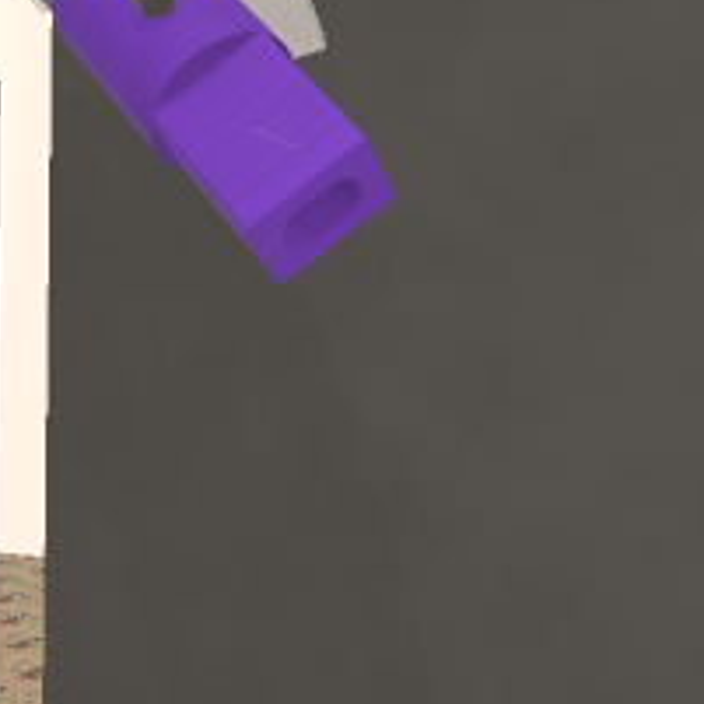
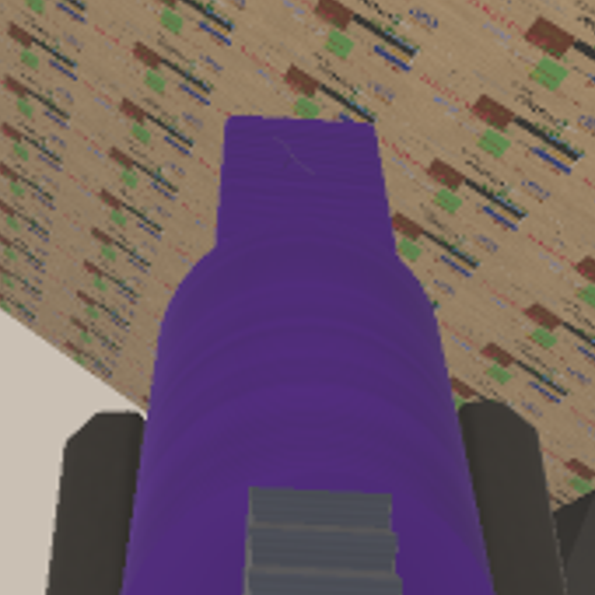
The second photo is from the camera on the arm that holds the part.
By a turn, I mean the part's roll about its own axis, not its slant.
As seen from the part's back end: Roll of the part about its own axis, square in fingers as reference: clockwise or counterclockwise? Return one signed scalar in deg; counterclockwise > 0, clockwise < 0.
-5

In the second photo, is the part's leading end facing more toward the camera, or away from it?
Away

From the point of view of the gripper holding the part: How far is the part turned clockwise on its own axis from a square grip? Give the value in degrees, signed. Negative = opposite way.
+5

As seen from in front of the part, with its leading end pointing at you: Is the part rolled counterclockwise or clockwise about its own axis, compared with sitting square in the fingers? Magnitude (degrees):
Counterclockwise, 5 degrees

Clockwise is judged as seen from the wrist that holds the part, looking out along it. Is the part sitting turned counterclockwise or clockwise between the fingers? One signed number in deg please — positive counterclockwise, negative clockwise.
-5
